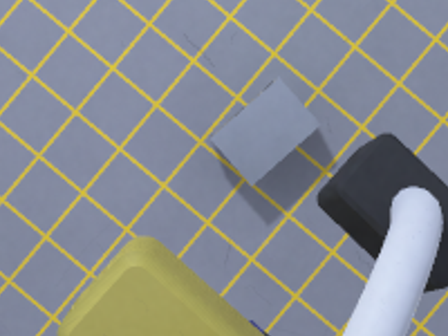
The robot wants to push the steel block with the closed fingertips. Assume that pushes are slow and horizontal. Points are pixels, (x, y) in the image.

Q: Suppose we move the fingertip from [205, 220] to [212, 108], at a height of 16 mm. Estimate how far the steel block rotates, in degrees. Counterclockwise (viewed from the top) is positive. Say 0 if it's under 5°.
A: -35
